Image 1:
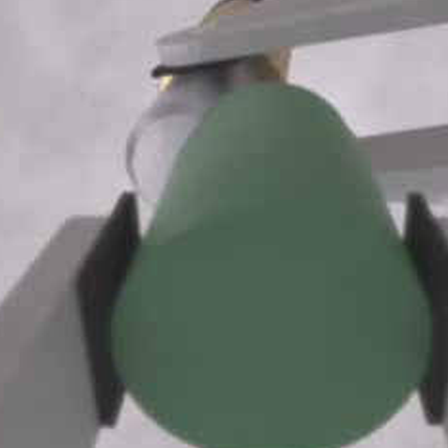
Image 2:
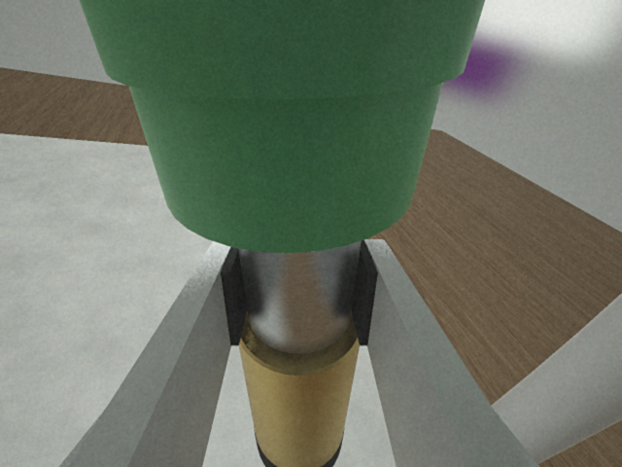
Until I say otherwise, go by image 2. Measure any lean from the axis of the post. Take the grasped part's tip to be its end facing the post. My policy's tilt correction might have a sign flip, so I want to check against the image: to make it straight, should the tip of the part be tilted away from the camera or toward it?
The tip should be tilted toward the camera.
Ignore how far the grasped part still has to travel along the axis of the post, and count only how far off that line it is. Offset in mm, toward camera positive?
15 mm
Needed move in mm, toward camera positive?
-15 mm
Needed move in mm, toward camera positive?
-15 mm
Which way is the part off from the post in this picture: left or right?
left
